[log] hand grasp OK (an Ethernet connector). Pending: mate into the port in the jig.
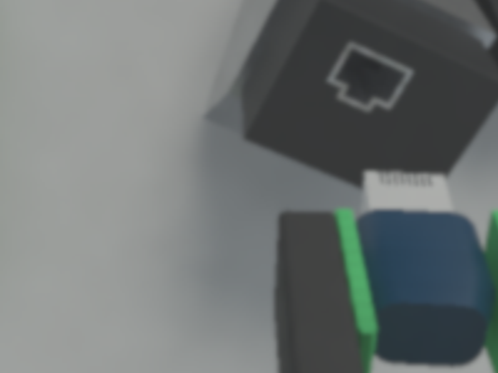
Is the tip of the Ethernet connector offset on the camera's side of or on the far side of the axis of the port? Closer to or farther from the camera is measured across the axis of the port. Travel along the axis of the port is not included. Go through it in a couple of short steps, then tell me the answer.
Tip at x=401, y=192, port at x=370, y=76
Gap along the axis ≈ 44.0 mm
Pushed straight in, it lands at x=365, y=72
Its miss has a component of 4.9 px towards the camera
Scale that way ≈ 4.79 px/mm
Offset = 4.9 / 4.79 = 1.0 mm
Answer: camera's side
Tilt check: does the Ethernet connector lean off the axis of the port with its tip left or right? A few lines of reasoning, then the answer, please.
Tip at x=401, y=192
30 mm back along its center line: x=423, y=309
If it were straight, that would be at x=439, y=316
The difference has a component of 13.7 px left
At about 8.21 px/mm, that's 13.7 / 8.21 = 1.7 mm
Its tail end leans asin(1.7 / 30) = 3° that way, so its tip points right
Answer: right
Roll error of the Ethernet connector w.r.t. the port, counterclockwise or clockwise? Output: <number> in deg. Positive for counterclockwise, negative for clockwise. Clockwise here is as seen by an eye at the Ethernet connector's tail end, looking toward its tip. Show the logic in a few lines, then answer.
Across its tip, its midline runs from x=363, y=190 to x=440, y=193
Matched to the port, that would run from x=368, y=176 to x=435, y=207
So it's rolled about 24° counterclockwise
Answer: 24
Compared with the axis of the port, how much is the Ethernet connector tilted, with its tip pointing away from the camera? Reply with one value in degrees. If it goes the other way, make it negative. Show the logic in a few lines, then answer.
Tip at x=401, y=192
30 mm back along its center line: x=423, y=309
If it were straight, that would be at x=439, y=316
The difference has a component of 10.8 px towards the camera
At about 6.27 px/mm, that's 10.8 / 6.27 = 1.7 mm
Its tail end leans asin(1.7 / 30) = 3° that way, so its tip points away from the camera
Answer: 3
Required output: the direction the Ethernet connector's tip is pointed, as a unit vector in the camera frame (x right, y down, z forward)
[0.06, -0.51, 0.86]
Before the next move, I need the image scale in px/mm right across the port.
5.4
